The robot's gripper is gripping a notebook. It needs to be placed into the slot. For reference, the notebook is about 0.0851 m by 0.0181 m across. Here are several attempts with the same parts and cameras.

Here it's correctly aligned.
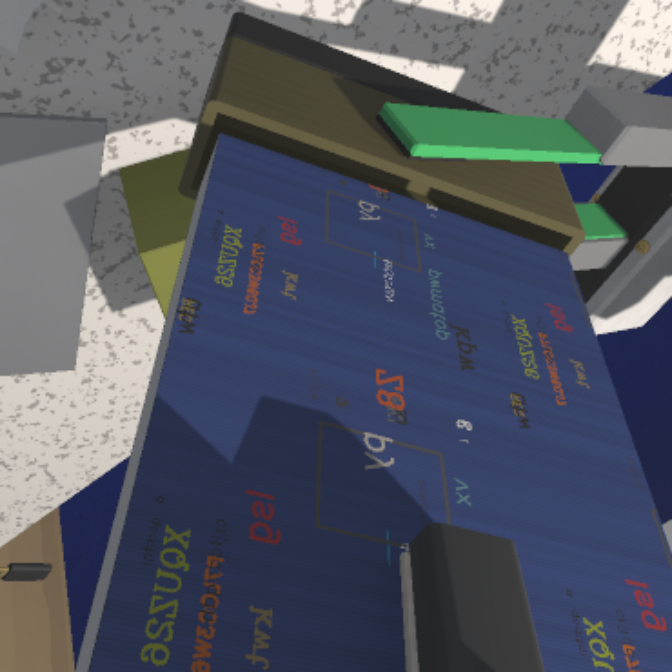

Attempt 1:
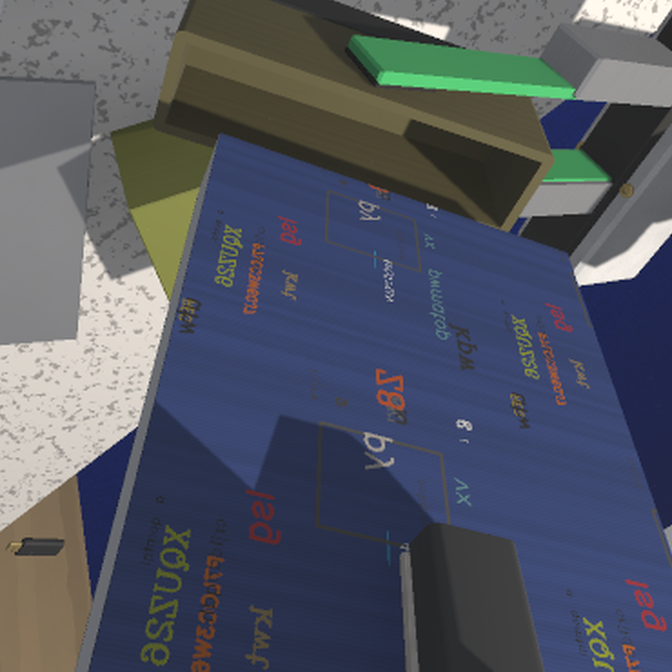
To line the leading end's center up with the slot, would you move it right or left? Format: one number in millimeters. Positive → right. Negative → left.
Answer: -6
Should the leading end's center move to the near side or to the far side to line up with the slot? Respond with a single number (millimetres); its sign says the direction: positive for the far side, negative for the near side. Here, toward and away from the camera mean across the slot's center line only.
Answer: -11
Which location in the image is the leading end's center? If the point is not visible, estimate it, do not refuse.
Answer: (386, 223)
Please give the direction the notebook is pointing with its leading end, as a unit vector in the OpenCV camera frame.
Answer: [0.01, -0.63, 0.78]

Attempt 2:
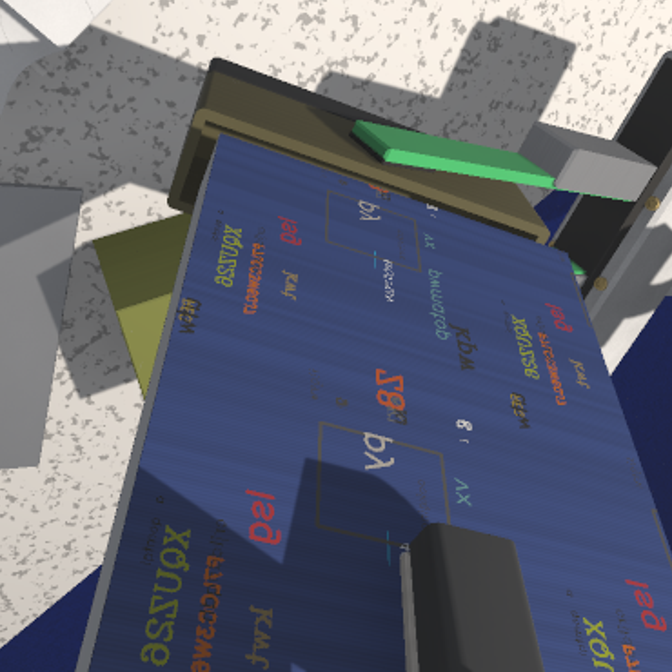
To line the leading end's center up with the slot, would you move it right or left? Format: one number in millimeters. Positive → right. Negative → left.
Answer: -5
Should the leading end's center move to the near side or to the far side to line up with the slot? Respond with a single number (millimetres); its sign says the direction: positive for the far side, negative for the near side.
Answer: 4
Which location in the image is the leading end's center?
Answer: (386, 223)
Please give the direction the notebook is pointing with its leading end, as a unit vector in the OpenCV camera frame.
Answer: [0.01, -0.63, 0.78]

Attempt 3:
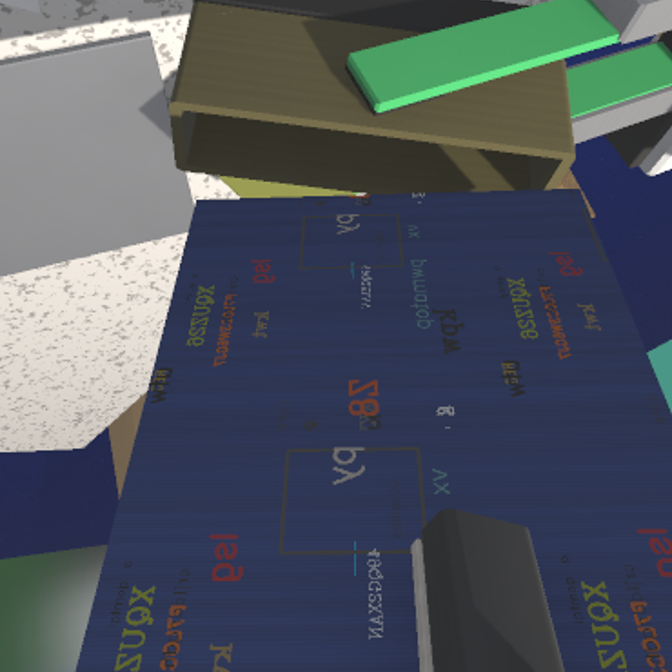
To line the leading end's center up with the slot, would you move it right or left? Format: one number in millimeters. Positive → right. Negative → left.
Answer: -5
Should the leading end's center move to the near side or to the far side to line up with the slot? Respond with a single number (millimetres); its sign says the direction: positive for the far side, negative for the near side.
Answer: -1
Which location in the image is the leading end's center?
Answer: (386, 223)
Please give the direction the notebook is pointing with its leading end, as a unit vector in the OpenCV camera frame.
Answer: [0.01, -0.63, 0.78]

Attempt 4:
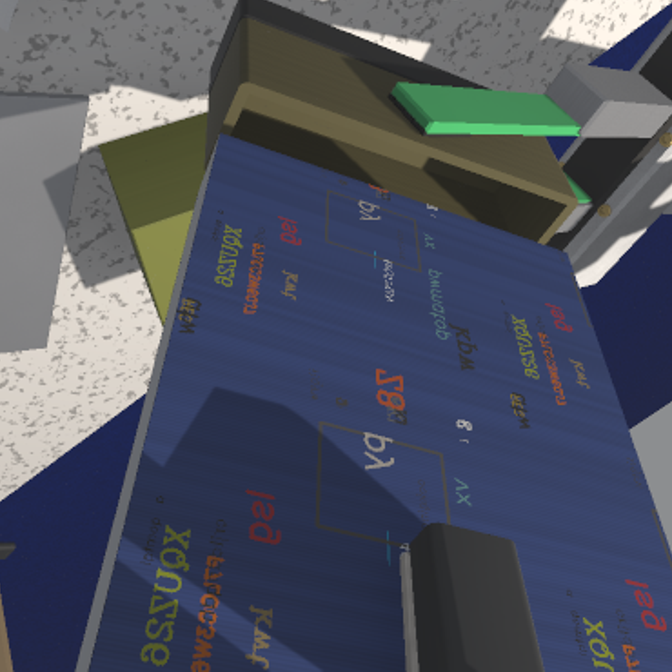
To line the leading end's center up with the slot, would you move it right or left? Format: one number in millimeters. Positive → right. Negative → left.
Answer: 5
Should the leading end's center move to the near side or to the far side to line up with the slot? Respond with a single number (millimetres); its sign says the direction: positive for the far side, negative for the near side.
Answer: 4
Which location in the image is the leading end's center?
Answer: (386, 223)
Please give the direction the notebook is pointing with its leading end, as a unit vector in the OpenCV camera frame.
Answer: [0.01, -0.63, 0.78]

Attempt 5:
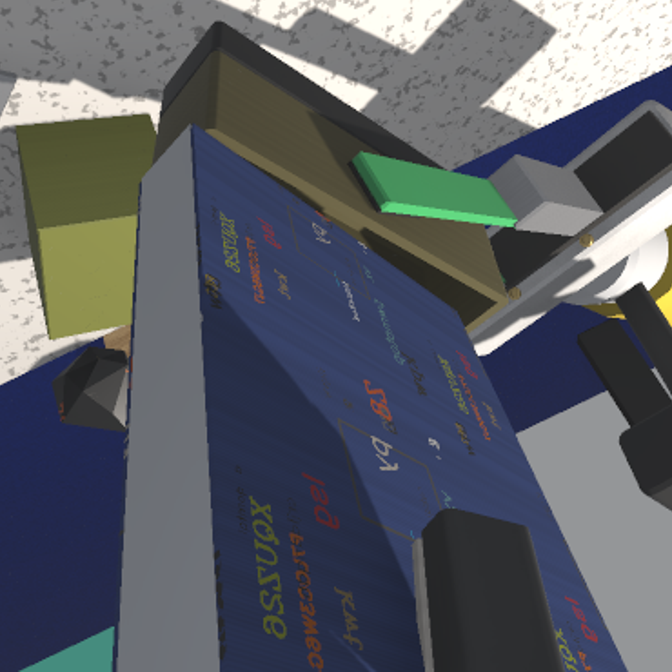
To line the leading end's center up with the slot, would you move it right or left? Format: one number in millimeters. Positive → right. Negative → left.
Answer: 7
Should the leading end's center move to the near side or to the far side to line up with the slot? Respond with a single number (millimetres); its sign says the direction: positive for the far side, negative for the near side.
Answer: 6
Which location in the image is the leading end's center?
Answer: (313, 251)
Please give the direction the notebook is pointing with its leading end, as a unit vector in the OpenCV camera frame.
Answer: [-0.18, -0.56, 0.81]

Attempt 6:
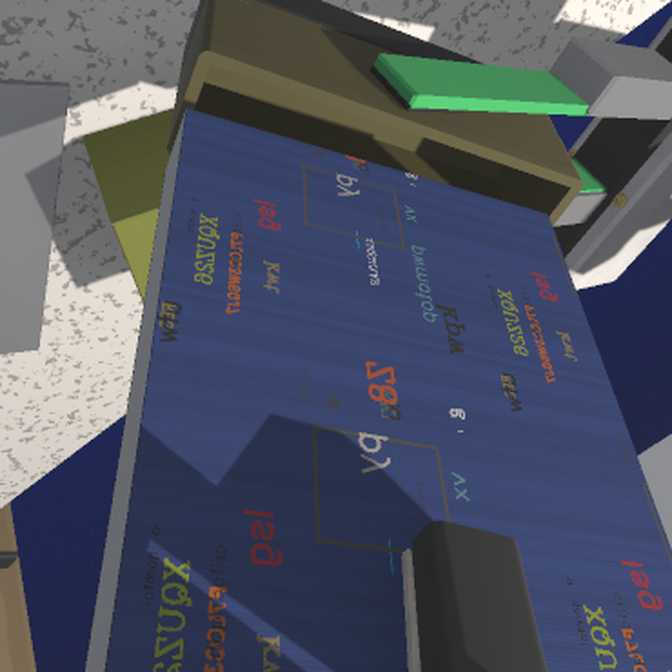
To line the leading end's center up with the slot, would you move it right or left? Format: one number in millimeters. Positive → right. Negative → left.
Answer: 5
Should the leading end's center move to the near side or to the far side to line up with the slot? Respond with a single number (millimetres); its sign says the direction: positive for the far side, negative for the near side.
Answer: -1
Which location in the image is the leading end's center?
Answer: (364, 192)
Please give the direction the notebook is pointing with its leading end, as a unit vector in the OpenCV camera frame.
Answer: [-0.05, -0.70, 0.71]
